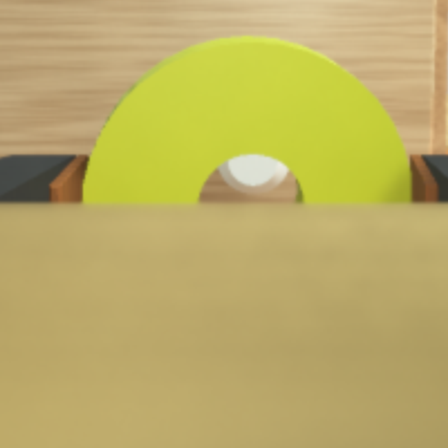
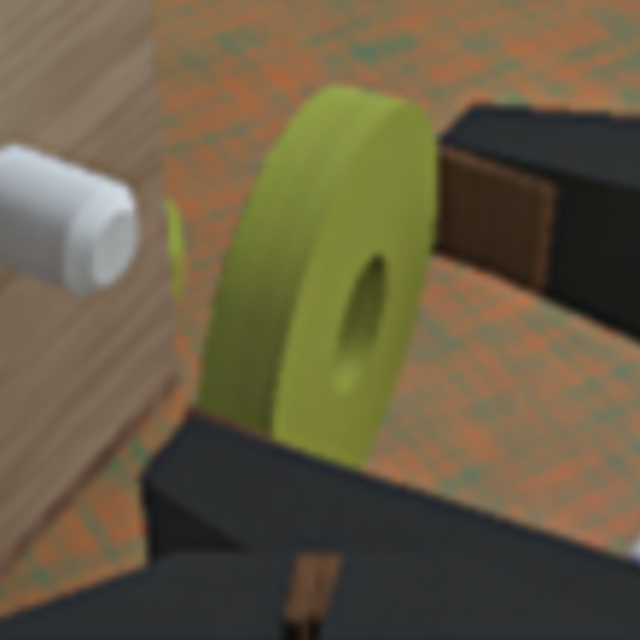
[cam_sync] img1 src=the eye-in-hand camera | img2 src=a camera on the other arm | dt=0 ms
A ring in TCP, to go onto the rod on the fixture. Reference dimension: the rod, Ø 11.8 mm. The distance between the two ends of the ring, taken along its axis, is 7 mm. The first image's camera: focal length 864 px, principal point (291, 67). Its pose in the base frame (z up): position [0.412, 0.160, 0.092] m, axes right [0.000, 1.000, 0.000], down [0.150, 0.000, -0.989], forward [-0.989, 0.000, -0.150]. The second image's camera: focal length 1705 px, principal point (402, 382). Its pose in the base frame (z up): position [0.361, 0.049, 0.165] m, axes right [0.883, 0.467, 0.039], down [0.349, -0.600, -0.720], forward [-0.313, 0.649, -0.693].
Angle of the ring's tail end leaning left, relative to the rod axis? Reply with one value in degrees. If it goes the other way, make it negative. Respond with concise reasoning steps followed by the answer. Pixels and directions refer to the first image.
Leading end at (246, 190)
10 mm back along its center line: (253, 213)
If it were straight, that would be at (242, 214)
The difference has a component of 10.2 px right
At about 8.06 px/mm, that's 10.2 / 8.06 = 1.3 mm
Its tail end leans asin(1.3 / 10) = 7° that way, so its leading end points left
=> -7

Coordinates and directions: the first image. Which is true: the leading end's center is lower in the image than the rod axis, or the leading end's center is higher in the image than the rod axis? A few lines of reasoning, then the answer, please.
Leading end at (246, 190), rod at (252, 161)
Gap along the axis ≈ 20.1 mm
Pushed straight on, it lands at (253, 153)
Its miss has a component of 8.0 px up in the image
Scale that way ≈ 6.13 px/mm
Offset = 8.0 / 6.13 = 1.3 mm
=> higher
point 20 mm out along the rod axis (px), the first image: (246, 199)
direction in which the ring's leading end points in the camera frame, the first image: [-0.13, -0.14, 0.98]
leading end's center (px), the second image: (290, 304)
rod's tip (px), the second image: (115, 246)
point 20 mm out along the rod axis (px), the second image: (289, 314)
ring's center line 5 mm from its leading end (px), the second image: (339, 318)
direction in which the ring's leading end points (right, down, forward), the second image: [-0.94, -0.27, 0.23]
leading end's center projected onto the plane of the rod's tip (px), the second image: (115, 236)
